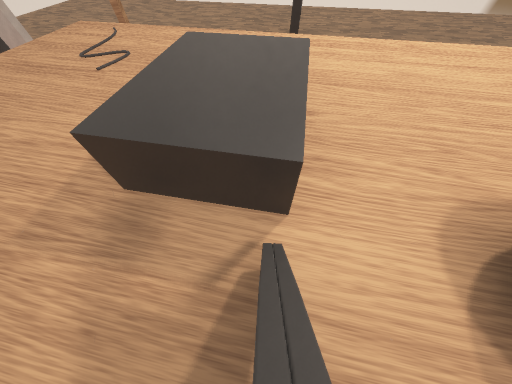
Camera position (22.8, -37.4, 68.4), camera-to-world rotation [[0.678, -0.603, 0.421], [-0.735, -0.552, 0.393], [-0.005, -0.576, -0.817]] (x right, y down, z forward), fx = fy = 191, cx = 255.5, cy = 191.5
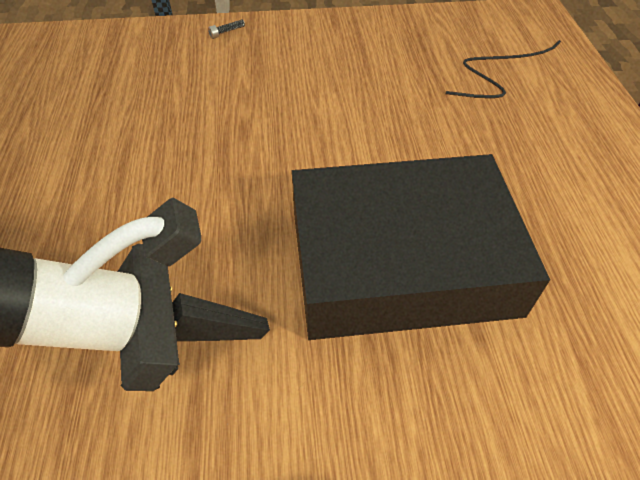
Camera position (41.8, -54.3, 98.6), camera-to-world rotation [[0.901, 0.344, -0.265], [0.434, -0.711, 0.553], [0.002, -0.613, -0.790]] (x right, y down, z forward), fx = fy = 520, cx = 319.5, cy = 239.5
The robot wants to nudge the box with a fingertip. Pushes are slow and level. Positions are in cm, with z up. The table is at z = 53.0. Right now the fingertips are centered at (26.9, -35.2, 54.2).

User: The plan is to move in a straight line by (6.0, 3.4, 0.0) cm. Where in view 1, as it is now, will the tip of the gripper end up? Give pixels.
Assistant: (285, 180)

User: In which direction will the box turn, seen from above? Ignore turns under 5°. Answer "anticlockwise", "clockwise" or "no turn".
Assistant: anticlockwise
